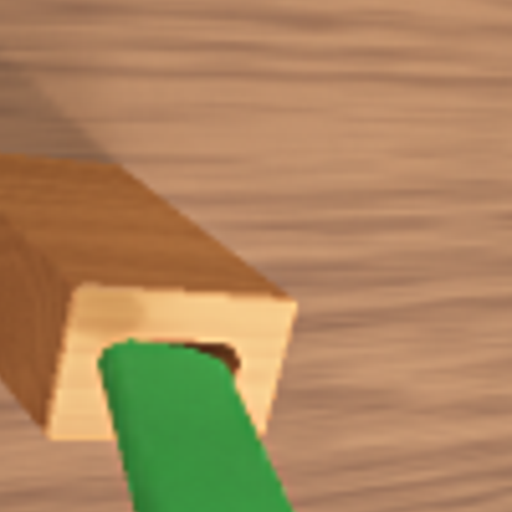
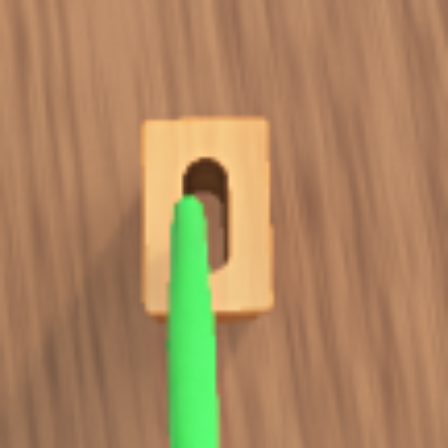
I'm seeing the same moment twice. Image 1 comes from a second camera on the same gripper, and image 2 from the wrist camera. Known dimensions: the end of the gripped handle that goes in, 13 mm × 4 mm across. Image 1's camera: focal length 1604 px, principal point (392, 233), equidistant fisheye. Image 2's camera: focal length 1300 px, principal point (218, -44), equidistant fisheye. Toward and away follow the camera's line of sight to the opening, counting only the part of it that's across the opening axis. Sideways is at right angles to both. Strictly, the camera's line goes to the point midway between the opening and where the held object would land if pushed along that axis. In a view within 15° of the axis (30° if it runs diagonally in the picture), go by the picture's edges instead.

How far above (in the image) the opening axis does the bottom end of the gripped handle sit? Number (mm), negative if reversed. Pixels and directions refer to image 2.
-3.6

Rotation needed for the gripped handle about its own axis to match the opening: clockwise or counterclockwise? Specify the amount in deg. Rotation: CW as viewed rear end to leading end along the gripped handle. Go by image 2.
0 degrees

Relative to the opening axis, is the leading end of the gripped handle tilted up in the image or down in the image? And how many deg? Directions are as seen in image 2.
Up, 18 degrees

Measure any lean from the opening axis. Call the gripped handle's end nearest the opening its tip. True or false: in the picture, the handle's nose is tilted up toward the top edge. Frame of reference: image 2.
True

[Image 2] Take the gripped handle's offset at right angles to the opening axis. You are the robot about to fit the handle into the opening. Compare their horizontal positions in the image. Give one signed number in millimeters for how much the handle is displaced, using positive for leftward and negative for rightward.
+2.4 mm
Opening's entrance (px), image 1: (174, 368)
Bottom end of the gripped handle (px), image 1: (158, 354)
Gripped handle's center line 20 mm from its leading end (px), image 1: (189, 441)
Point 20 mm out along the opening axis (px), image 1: (270, 458)
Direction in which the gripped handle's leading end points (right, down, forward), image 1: [-0.26, -0.30, 0.92]
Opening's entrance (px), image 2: (206, 215)
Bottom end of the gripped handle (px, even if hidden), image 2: (188, 241)
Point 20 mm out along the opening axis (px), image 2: (208, 196)
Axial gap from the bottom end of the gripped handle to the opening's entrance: 2.4 mm
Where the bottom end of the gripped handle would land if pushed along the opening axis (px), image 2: (188, 242)
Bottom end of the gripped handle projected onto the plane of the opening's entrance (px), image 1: (148, 344)
